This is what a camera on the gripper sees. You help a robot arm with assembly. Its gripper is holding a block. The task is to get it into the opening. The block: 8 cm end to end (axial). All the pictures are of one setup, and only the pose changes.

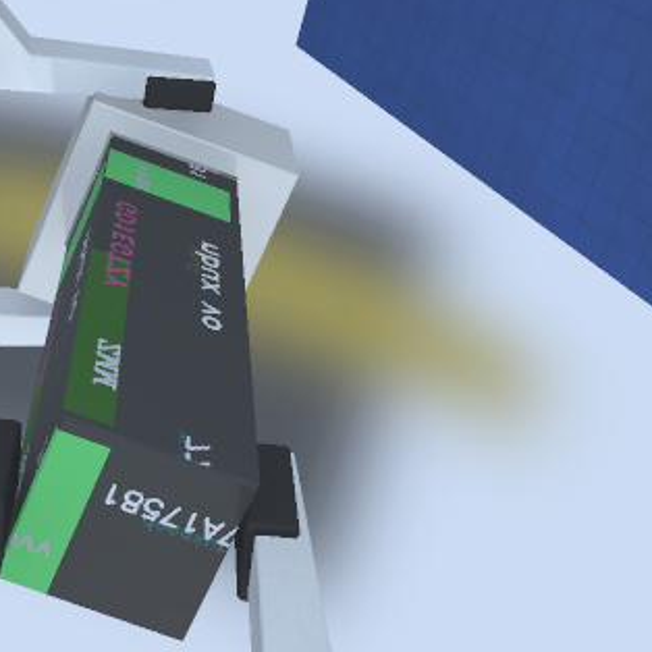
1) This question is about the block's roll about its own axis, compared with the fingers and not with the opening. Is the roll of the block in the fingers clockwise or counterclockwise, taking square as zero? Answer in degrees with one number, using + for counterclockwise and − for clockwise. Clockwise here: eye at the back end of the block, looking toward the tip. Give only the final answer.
-17

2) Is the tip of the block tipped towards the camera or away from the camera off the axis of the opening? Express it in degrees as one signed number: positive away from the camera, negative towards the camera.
0

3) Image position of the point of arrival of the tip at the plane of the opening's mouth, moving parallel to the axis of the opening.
(151, 212)

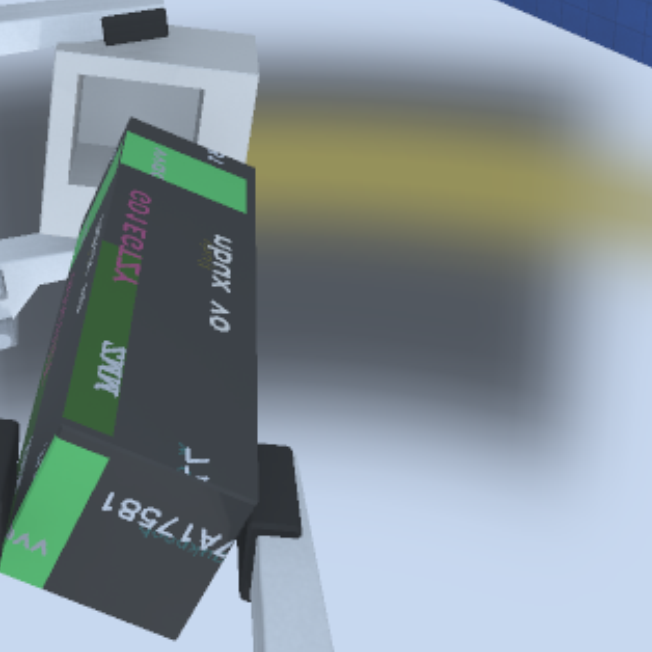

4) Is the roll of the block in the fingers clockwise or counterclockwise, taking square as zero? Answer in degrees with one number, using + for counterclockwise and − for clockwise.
-18

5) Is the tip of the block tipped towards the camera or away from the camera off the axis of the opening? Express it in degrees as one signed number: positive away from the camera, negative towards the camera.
0

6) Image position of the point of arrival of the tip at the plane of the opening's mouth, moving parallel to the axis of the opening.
(170, 144)

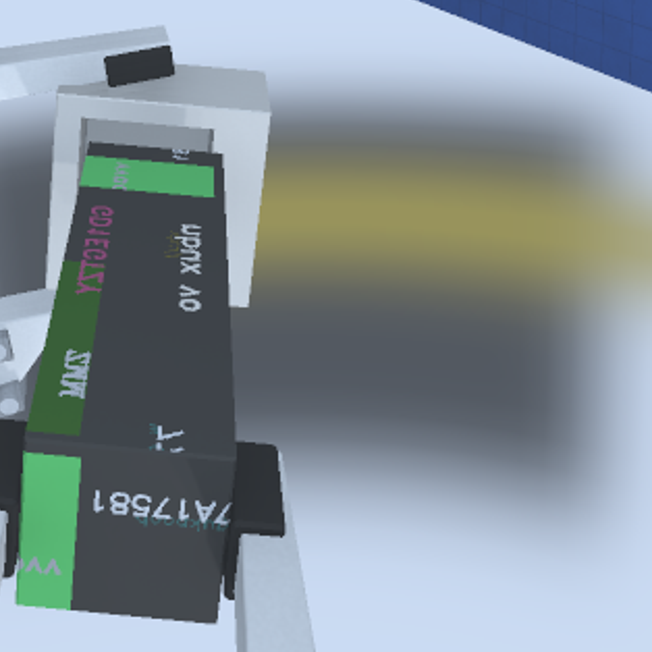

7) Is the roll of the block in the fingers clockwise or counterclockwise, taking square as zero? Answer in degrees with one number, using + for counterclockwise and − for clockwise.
0

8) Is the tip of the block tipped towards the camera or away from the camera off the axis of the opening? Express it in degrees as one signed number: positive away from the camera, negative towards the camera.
0

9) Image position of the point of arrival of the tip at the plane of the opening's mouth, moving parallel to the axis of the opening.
(152, 187)

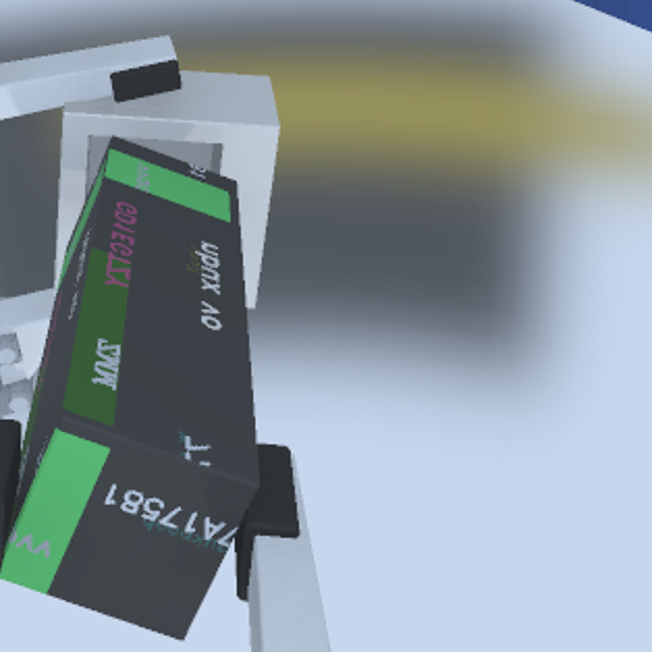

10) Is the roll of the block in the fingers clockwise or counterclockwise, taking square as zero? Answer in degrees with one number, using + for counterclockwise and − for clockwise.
-16

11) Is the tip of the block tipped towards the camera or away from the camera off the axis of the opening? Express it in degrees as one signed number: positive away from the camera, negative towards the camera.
7

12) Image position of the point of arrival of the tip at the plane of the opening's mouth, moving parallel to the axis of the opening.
(151, 195)

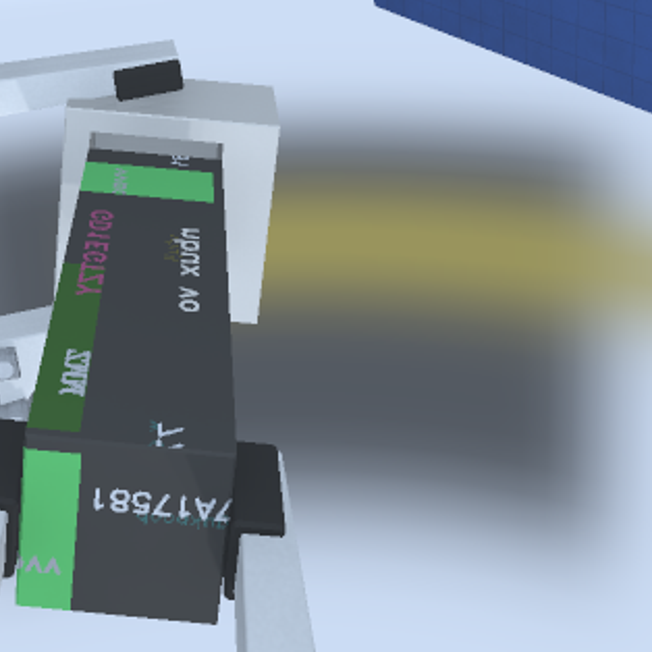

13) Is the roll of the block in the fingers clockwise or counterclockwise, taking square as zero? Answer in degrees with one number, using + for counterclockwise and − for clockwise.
0

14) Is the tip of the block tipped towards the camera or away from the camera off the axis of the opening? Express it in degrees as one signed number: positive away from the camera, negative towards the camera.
0

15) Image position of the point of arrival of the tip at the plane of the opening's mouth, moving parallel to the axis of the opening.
(151, 197)

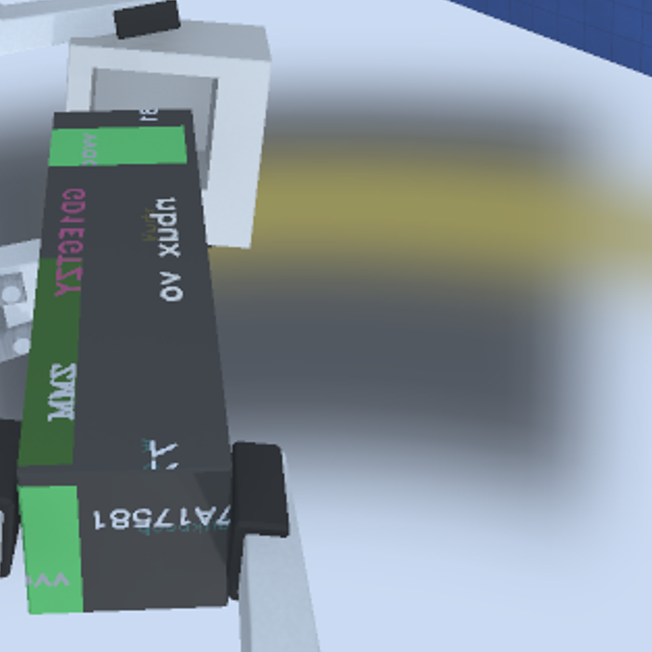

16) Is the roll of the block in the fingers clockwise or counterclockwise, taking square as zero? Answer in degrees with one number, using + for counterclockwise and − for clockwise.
4

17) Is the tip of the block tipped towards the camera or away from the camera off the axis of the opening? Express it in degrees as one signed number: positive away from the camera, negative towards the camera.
-8

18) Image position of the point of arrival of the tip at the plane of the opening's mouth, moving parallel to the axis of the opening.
(129, 115)

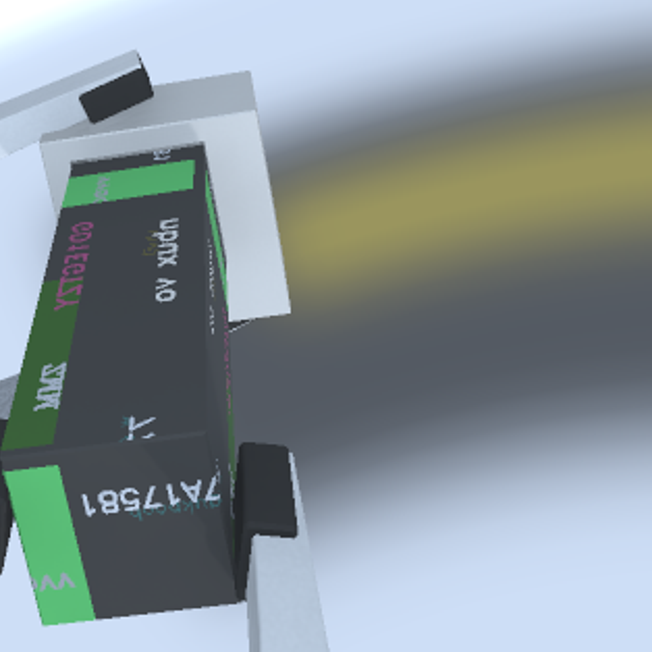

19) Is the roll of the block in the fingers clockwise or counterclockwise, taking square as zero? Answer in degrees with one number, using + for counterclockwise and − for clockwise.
15

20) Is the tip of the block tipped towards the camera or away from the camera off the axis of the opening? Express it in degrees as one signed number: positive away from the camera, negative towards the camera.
0

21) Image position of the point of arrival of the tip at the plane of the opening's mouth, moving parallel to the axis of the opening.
(150, 211)
